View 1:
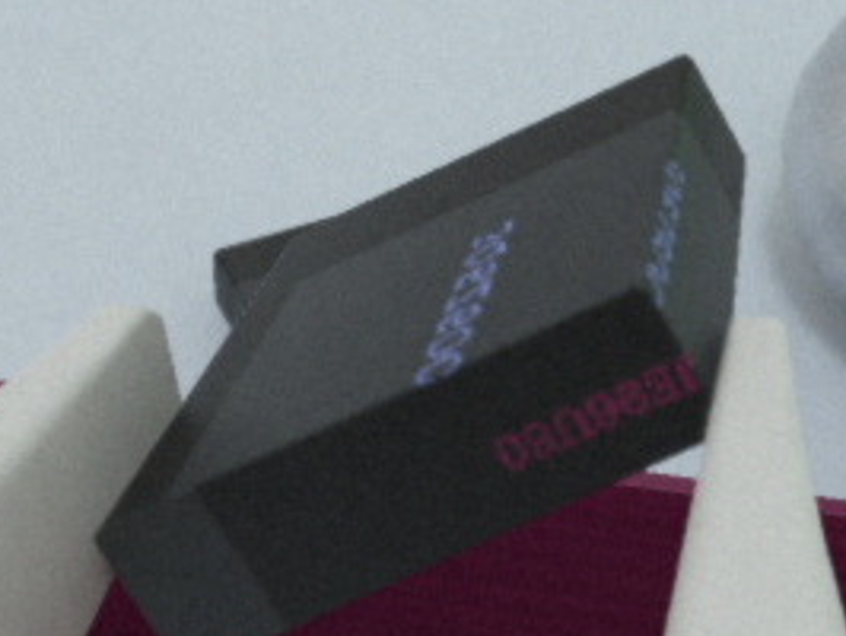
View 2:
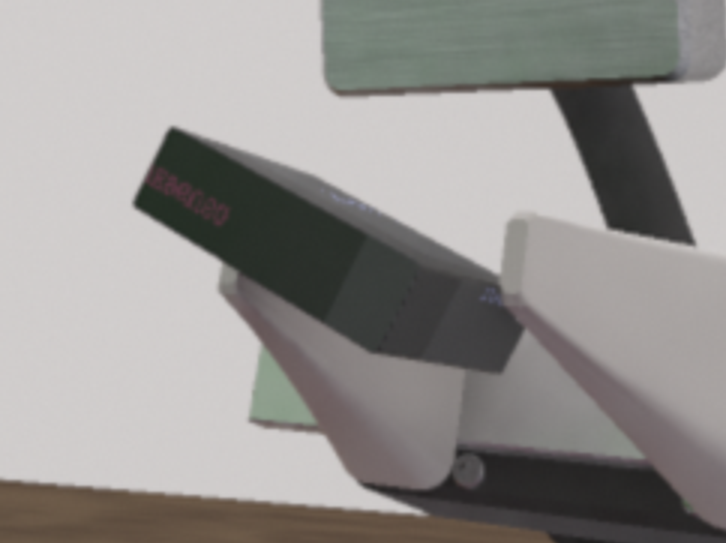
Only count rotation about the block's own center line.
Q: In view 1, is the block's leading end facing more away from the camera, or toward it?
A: away

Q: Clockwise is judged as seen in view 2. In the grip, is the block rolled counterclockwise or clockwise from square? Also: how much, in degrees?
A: 26° clockwise
